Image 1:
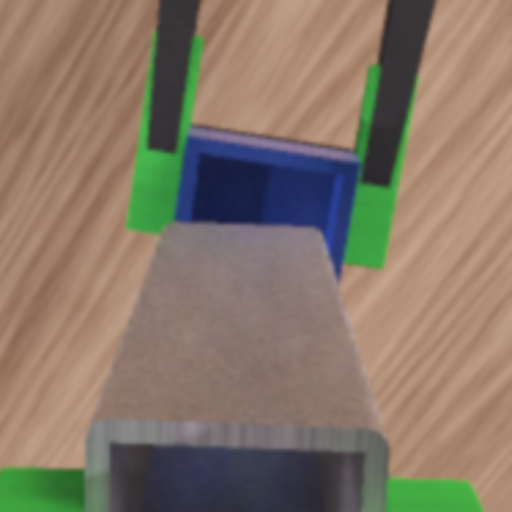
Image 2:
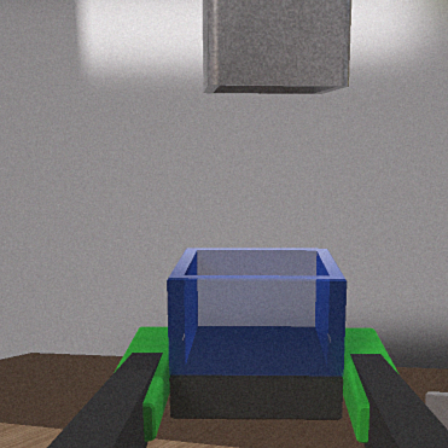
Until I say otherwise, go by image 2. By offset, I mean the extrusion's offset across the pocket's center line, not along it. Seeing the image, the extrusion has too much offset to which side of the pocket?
The right
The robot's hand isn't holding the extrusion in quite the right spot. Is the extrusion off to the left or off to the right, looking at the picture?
It's off to the right.
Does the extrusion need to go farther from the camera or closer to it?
Closer to the camera, by 7.4 mm.
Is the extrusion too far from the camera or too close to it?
Too far from the camera, by 7.4 mm.
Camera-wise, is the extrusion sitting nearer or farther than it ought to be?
farther
